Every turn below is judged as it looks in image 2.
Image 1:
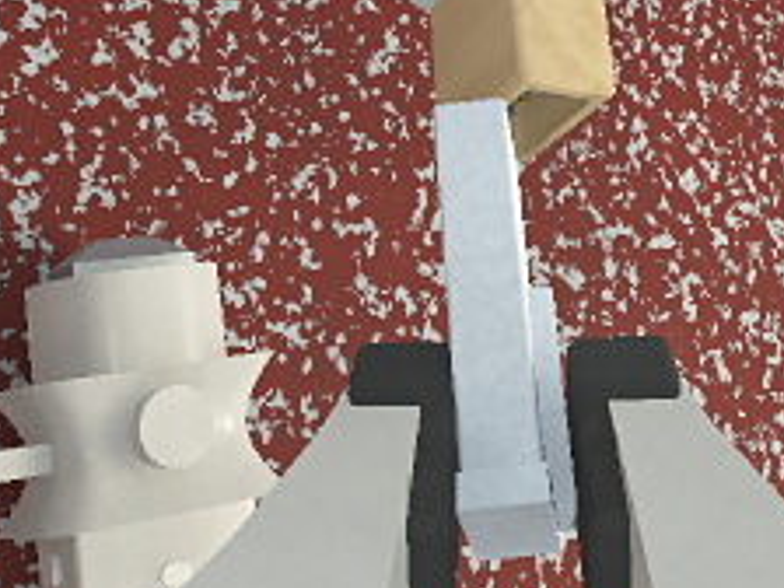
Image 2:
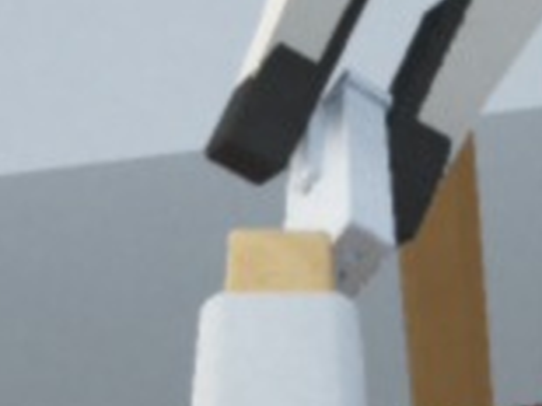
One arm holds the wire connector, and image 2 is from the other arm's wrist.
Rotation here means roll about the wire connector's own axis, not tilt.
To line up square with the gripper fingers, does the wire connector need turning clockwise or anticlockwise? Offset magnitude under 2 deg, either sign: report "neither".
anticlockwise
